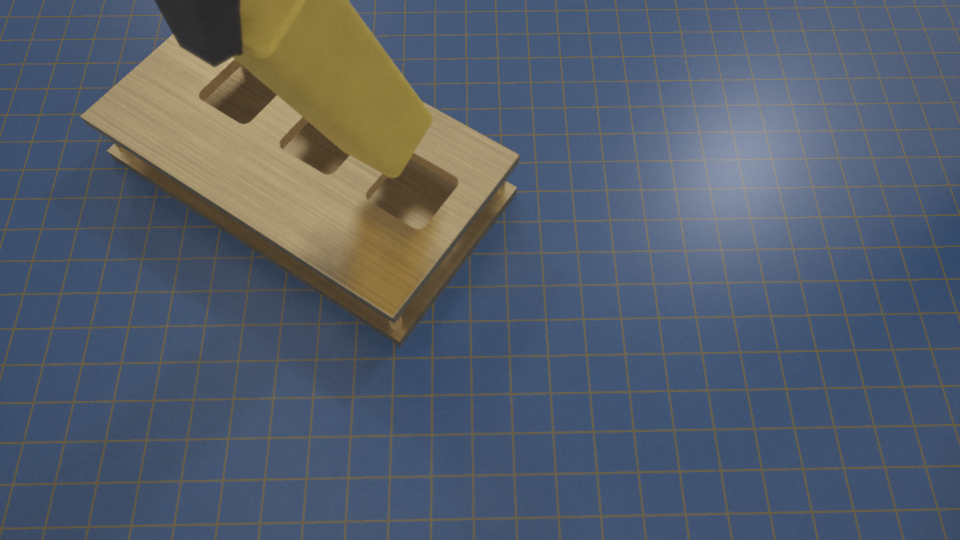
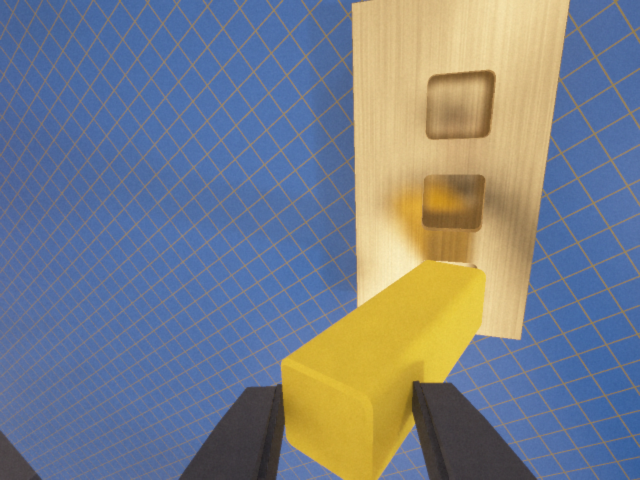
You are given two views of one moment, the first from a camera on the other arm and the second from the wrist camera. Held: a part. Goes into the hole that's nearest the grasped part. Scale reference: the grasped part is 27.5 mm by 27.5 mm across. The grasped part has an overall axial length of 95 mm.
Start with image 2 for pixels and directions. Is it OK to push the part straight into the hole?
Not yet. Tilt the part's tail end 19° right and 4° to the far side, pivoting on its tip. Move the part 2.1 mm left and 9.8 mm to the far side. Then guide it straight in.
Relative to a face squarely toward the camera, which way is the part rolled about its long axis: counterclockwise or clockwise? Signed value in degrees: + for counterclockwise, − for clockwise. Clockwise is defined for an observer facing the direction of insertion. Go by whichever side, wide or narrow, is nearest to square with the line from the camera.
34
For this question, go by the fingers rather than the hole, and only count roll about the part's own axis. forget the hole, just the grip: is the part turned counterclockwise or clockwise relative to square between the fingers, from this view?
clockwise
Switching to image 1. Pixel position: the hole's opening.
(412, 188)
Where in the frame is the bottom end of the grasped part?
(386, 133)
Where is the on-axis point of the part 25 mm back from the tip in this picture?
(360, 105)
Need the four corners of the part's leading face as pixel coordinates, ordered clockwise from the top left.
(377, 89), (432, 118), (396, 178), (341, 147)
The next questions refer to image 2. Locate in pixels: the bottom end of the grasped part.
(451, 292)
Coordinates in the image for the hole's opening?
(446, 286)
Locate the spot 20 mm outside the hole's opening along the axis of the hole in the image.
(446, 304)
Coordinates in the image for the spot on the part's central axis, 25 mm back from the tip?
(430, 314)
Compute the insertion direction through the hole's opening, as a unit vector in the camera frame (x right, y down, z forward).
[0.32, -0.31, 0.90]
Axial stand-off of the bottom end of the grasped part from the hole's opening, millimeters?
26.9 mm
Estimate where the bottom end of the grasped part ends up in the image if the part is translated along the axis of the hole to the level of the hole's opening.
(450, 269)
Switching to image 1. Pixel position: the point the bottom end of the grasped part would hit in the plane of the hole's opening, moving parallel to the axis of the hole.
(394, 174)
